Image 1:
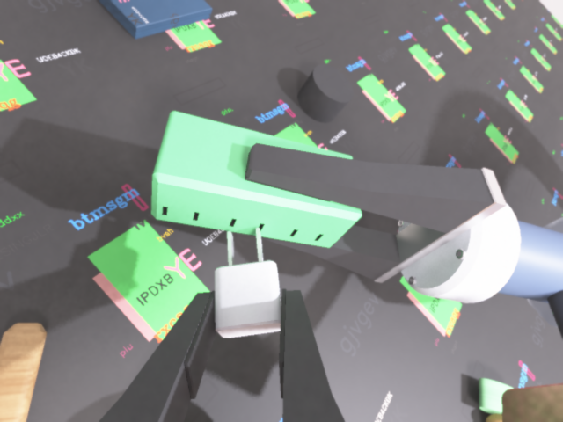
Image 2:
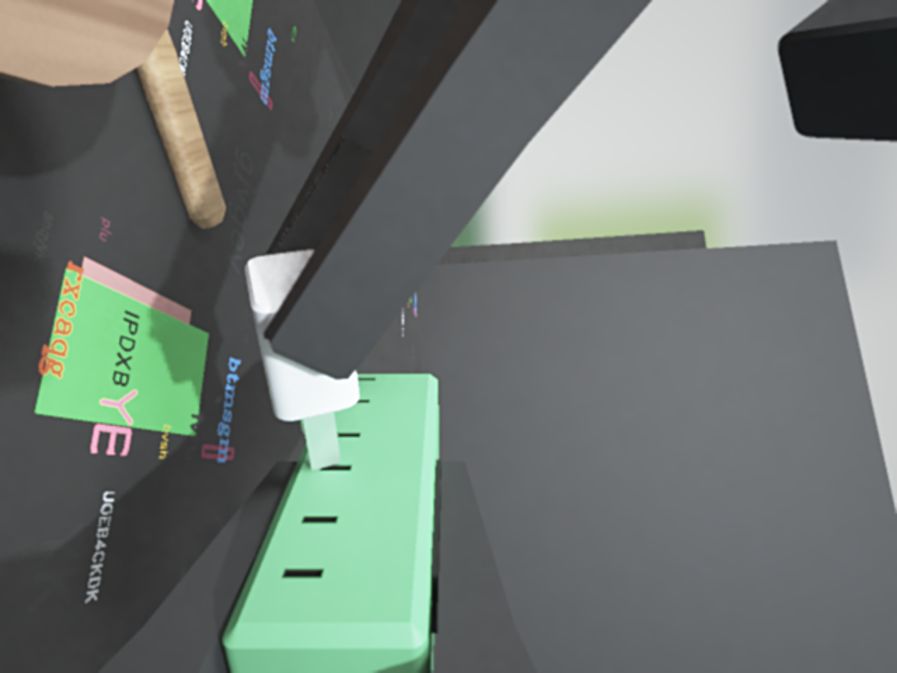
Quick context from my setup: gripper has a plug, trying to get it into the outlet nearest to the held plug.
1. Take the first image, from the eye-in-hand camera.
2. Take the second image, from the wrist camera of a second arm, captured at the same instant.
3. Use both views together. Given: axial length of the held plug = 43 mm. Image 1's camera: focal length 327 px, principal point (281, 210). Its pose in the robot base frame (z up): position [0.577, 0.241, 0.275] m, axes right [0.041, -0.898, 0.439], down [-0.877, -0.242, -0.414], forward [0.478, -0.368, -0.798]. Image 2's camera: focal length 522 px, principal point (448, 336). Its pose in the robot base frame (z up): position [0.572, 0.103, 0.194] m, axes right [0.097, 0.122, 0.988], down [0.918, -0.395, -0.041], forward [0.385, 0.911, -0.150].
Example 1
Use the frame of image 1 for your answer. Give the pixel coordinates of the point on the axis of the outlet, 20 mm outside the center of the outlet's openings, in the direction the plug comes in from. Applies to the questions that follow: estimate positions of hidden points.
(244, 266)

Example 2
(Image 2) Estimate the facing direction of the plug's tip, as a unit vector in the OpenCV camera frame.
[0.00, 0.86, 0.51]

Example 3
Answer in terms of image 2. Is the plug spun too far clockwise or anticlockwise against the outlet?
anticlockwise

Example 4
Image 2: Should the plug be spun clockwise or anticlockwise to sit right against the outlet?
clockwise

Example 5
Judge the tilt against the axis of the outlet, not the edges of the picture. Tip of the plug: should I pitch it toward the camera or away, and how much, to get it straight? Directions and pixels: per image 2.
Toward, 7°

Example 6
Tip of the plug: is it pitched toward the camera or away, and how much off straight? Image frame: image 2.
Away, 7°

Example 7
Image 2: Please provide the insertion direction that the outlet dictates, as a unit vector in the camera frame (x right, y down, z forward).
[0.00, 0.92, 0.40]

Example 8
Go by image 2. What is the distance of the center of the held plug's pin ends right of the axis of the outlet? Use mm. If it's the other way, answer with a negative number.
-4.5

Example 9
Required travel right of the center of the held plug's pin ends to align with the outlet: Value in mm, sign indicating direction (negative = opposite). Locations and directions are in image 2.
4.5

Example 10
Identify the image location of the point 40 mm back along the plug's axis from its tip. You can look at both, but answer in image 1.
(250, 322)

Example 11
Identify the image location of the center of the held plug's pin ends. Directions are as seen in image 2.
(321, 446)

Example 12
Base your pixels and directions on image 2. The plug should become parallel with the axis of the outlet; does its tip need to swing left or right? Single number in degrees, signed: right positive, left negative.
-2

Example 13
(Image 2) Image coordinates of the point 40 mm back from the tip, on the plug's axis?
(295, 290)

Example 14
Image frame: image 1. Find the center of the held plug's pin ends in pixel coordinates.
(244, 232)

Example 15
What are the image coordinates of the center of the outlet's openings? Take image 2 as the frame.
(341, 450)

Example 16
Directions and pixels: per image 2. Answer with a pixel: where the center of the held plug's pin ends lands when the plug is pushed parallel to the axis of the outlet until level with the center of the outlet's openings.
(321, 450)

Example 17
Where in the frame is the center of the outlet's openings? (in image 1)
(246, 225)

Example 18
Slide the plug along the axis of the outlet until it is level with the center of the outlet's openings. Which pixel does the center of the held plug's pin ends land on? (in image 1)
(244, 230)

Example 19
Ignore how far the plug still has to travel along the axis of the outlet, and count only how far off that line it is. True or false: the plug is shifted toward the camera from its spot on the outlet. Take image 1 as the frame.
False

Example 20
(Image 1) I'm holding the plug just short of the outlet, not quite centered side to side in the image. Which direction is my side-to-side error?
Leftward.

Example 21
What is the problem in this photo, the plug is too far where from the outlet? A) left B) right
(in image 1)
A
